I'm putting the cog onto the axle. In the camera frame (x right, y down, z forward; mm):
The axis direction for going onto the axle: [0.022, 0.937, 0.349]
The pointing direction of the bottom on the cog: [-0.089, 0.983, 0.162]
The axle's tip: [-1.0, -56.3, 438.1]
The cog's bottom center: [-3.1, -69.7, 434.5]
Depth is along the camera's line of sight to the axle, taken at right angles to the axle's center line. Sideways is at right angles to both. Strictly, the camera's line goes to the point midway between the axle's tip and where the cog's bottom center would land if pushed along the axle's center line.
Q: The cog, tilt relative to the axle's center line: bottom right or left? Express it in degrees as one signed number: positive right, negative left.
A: -6
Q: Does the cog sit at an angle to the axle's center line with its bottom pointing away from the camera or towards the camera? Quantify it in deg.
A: 11° towards
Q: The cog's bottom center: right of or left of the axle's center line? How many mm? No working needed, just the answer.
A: 1.8 mm left
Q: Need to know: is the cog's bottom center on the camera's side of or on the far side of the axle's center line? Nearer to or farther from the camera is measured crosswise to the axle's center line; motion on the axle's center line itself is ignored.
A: far side
